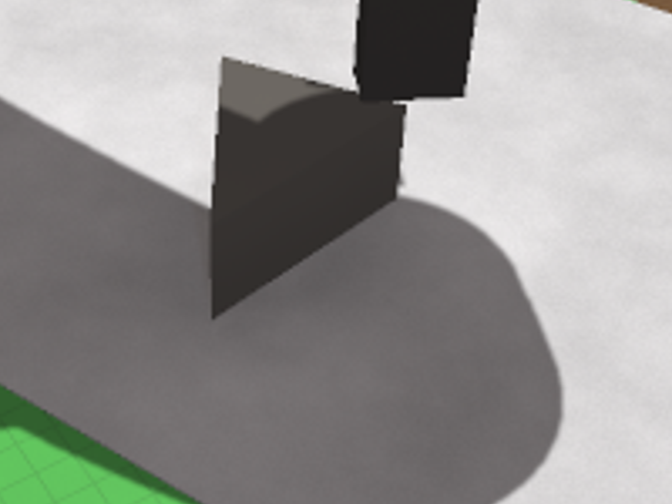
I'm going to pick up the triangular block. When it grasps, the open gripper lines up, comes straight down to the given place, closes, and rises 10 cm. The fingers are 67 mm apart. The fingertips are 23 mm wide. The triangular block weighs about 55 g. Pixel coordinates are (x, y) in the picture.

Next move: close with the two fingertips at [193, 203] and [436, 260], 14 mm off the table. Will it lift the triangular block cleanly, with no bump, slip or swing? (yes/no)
yes
